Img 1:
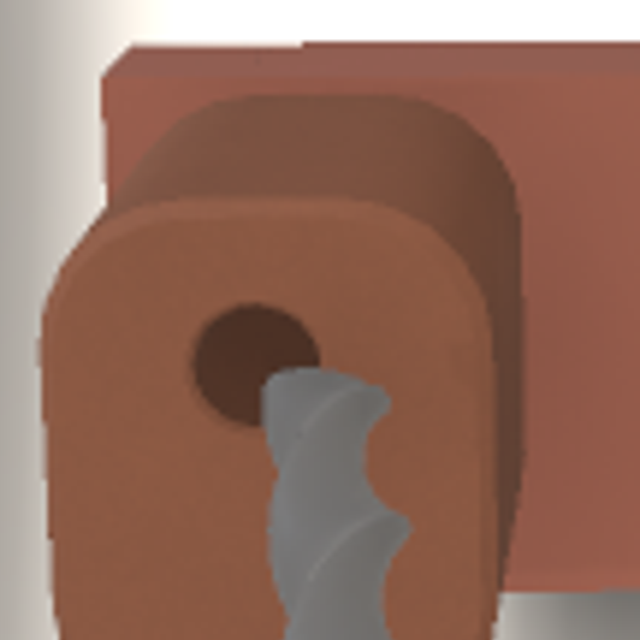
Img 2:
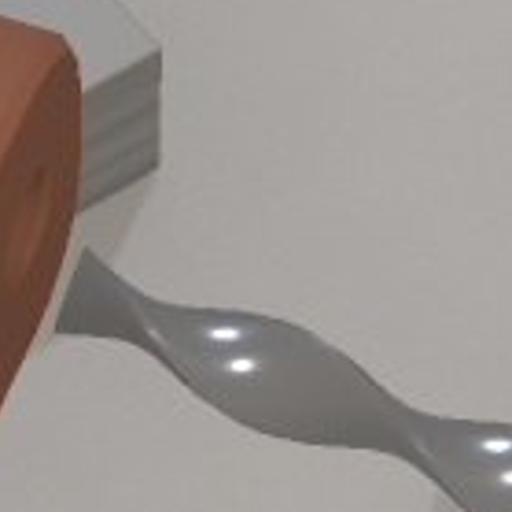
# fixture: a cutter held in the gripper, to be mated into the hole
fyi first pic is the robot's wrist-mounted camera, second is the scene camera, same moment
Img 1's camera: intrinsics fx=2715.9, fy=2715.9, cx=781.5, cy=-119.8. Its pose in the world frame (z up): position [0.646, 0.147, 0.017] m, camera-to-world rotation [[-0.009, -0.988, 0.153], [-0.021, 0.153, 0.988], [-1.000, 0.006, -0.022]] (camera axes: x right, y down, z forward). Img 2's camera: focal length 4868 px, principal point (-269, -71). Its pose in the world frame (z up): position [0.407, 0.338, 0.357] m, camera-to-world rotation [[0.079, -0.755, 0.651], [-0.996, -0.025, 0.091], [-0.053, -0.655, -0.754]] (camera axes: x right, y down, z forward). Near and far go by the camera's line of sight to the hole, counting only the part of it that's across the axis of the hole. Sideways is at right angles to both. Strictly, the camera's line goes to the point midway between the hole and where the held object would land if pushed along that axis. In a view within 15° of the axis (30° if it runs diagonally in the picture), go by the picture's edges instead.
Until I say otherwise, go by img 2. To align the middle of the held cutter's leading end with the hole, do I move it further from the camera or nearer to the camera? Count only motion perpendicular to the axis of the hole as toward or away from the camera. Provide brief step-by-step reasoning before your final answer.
Img 2: leading end at (69, 290), hole at (28, 225)
Img 1: leading end at (326, 397), hole at (255, 369)
Let g be the gap along the axis, d the offset away from img 2's camera, and s the offset downward in img 2
s ≈ 3.9 mm
In img 2 it looks 4.6 mm out along the axis: 0.97 g + 0.23 d = 4.6
In img 1 it looks -0.2 mm out along the axis: 0.38 g - 0.81 d + 0.45 s = -0.2
Solving: g = 3.8 mm, d = 4.2 mm
Answer: Nearer
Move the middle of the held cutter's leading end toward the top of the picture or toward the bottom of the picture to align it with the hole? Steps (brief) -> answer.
Leading end at (69, 290), hole at (28, 225)
Gap along the axis ≈ 3.7 mm
Pushed straight in, it lands at (25, 276)
Its miss has a component of 49.0 px toward the bottom of the picture
Scale that way ≈ 12.71 px/mm
Offset = 49.0 / 12.71 = 3.9 mm
Answer: Up
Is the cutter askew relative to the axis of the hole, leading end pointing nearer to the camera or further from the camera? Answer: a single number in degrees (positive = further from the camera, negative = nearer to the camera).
-8
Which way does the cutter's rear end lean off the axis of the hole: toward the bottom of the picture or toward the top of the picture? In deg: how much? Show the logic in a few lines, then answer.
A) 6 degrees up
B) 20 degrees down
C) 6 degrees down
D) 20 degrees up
Leading end at (69, 290)
30 mm back along its center line: (422, 440)
If it were straight, that would be at (431, 403)
The difference has a component of 38.1 px toward the bottom of the picture
At about 12.92 px/mm, that's 38.1 / 12.92 = 2.9 mm
Its rear end leans asin(2.9 / 30) = 6° that way, so its leading end points toward the top of the picture
Answer: C
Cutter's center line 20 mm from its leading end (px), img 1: (337, 507)
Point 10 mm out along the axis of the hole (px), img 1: (231, 420)
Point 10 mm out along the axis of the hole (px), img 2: (147, 263)
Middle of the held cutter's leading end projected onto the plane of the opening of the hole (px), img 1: (333, 378)
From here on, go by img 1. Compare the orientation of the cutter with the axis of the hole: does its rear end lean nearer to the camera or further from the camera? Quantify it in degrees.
4 degrees nearer
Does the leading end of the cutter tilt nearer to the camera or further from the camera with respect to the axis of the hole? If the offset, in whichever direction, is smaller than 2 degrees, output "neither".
Further
